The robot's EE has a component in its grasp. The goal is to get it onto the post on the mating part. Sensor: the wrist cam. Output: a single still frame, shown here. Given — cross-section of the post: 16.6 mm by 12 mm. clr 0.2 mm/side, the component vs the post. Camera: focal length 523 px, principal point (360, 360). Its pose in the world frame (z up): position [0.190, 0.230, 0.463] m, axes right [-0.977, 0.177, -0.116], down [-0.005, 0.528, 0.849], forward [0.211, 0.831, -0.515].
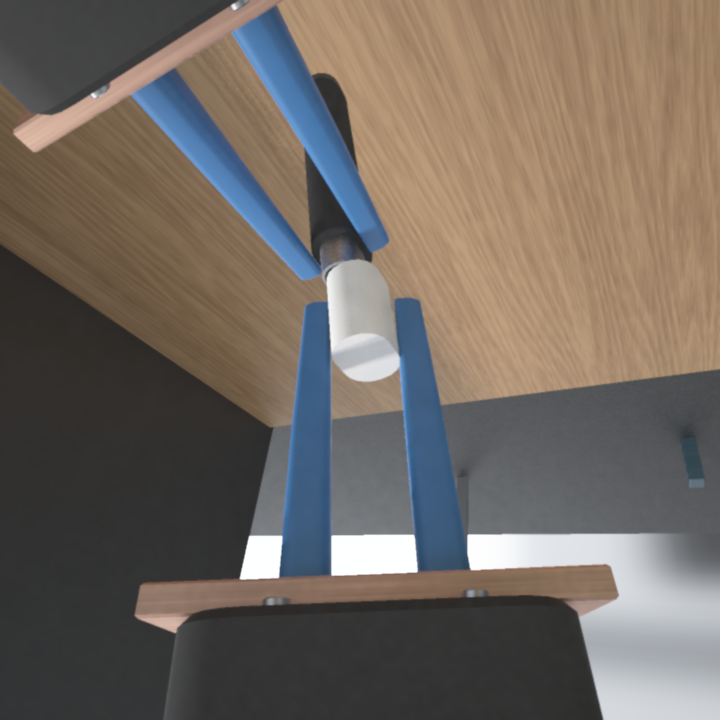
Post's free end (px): (345, 280)
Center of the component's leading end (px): (357, 285)

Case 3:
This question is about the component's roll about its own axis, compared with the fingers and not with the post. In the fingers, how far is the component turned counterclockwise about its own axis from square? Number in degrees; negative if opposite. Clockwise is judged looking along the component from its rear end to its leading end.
24

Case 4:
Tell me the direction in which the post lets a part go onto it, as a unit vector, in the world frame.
[0.23, 0.04, -0.97]
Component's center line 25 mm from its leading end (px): (365, 352)

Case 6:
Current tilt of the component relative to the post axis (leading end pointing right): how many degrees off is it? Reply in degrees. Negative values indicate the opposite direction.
1

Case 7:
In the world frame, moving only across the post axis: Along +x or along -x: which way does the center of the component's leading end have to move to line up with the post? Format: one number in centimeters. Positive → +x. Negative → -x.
0.40
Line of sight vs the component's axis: 44°

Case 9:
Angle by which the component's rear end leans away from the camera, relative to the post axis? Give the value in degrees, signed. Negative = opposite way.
-2

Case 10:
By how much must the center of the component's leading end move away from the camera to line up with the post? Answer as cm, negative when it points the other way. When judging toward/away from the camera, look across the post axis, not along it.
0.69

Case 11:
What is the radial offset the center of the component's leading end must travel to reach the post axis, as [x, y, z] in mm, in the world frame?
[4.0, 6.5, 1.2]
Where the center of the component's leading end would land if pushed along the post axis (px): (354, 263)

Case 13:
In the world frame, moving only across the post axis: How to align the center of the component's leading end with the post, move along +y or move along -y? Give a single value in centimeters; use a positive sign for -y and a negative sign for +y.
-0.65
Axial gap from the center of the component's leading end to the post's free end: 0.92 cm
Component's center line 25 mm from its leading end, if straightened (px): (367, 354)
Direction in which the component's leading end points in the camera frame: [-0.08, -0.78, 0.62]
